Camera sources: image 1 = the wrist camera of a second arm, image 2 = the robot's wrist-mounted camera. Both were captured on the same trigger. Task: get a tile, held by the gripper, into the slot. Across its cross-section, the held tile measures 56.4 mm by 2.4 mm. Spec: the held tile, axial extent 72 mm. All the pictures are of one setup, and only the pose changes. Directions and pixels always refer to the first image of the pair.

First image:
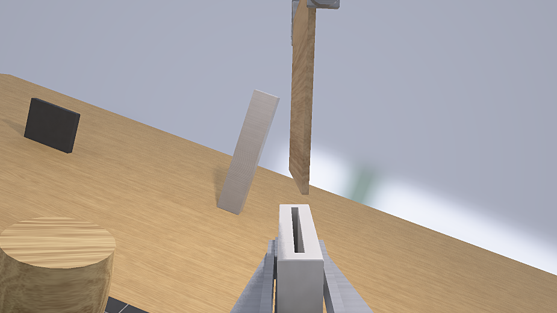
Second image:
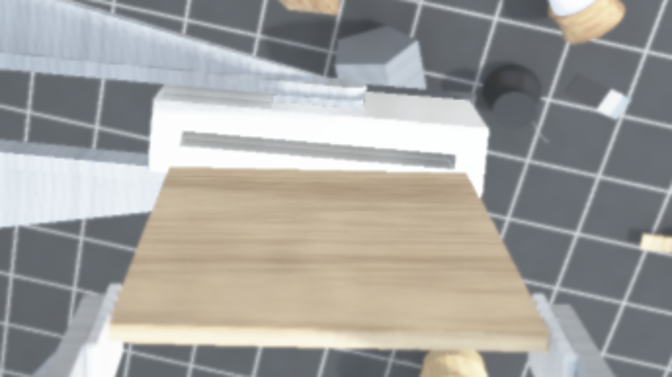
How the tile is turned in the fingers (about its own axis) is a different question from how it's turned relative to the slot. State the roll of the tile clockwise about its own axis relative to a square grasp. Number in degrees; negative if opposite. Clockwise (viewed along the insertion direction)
0
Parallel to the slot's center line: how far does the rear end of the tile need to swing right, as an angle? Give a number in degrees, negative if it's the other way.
-2
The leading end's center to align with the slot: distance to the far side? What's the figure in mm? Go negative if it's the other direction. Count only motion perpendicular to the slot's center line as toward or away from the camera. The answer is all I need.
0
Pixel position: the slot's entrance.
(296, 225)
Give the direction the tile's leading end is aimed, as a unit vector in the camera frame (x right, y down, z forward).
[-0.03, 0.99, 0.12]

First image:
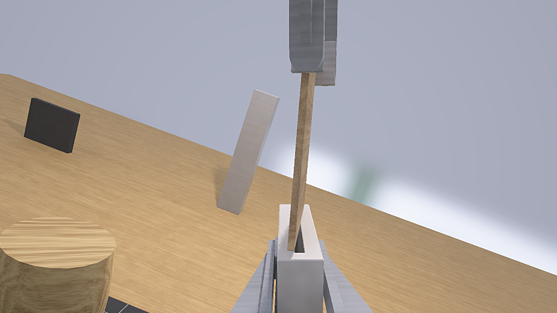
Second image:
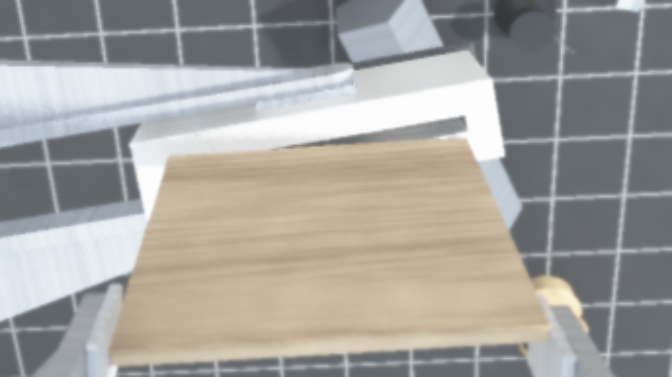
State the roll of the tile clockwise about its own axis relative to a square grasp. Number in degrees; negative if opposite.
-5
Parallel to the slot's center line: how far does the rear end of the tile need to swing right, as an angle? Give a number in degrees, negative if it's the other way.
-4
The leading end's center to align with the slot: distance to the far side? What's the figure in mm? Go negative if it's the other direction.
0
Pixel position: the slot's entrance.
(296, 225)
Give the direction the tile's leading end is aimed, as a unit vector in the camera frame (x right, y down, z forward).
[-0.08, 0.98, 0.16]

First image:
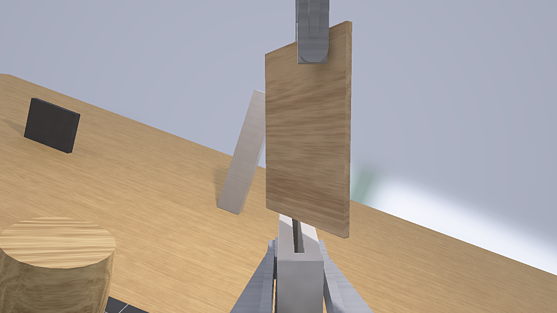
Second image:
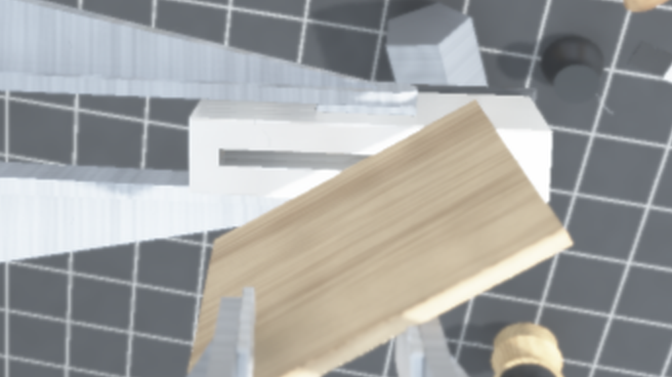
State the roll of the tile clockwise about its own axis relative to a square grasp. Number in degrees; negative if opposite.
-31
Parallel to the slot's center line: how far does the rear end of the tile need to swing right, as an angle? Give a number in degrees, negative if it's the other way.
0
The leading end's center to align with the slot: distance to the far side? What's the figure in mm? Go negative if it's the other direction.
4
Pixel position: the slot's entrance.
(296, 225)
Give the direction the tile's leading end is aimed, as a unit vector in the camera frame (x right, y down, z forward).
[0.00, 1.00, 0.09]

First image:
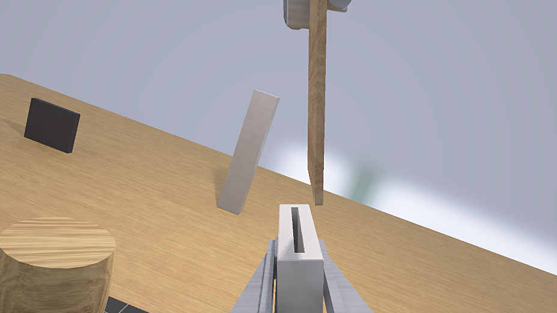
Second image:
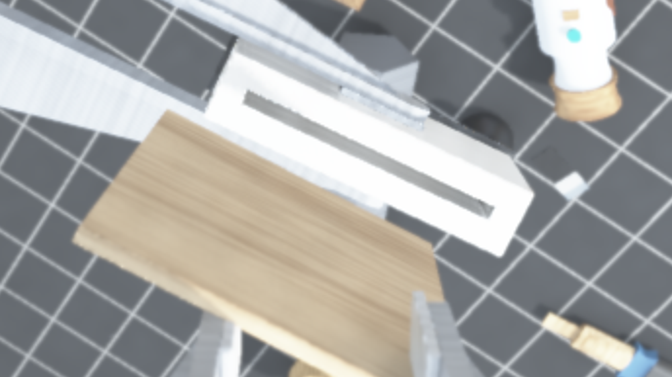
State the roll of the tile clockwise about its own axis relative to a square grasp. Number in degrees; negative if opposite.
26
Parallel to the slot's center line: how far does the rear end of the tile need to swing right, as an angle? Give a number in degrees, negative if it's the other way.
0
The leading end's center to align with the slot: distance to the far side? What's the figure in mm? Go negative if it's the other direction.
13
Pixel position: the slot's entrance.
(296, 225)
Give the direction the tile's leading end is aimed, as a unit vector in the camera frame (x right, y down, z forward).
[0.00, 0.98, 0.18]

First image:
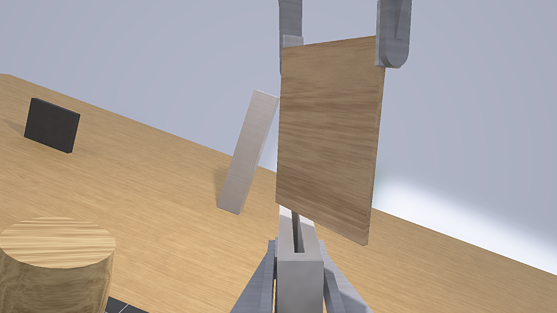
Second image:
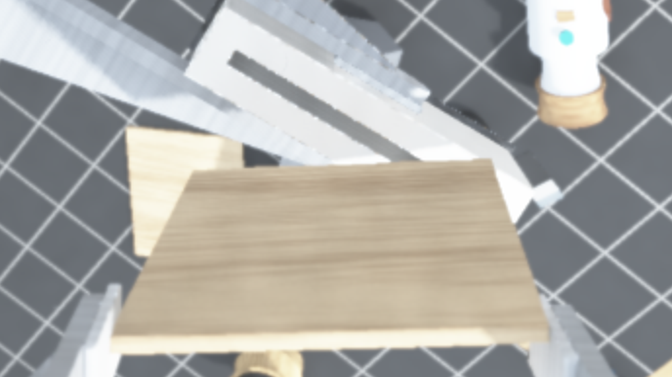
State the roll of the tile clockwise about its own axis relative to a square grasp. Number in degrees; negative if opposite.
-5
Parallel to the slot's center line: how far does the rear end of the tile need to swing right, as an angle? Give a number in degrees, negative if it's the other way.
-3
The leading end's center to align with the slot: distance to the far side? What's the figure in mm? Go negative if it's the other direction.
-1
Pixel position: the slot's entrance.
(296, 225)
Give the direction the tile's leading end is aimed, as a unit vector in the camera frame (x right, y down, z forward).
[-0.05, 0.98, 0.19]

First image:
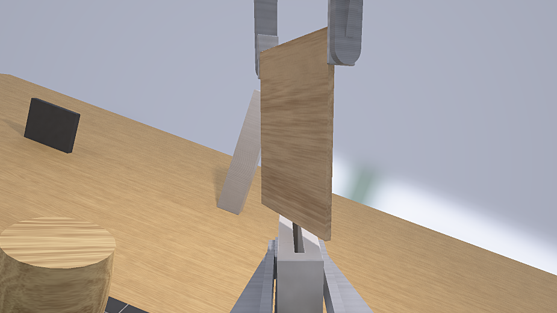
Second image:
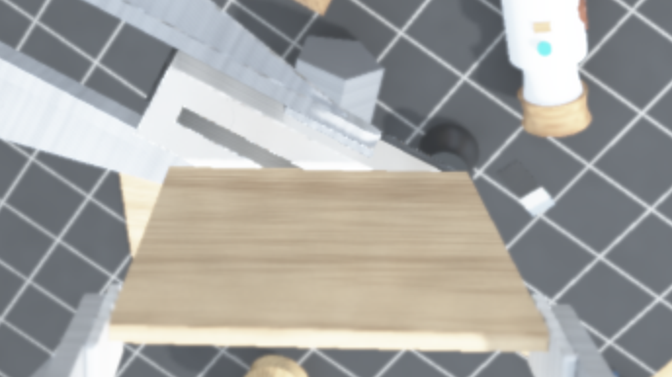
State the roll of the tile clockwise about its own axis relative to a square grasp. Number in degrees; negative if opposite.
0
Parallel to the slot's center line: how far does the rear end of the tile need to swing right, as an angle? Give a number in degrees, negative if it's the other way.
0
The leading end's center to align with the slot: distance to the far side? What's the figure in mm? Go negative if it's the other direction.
0
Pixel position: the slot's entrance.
(296, 225)
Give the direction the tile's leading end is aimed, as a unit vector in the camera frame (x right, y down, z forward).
[0.00, 0.99, 0.14]
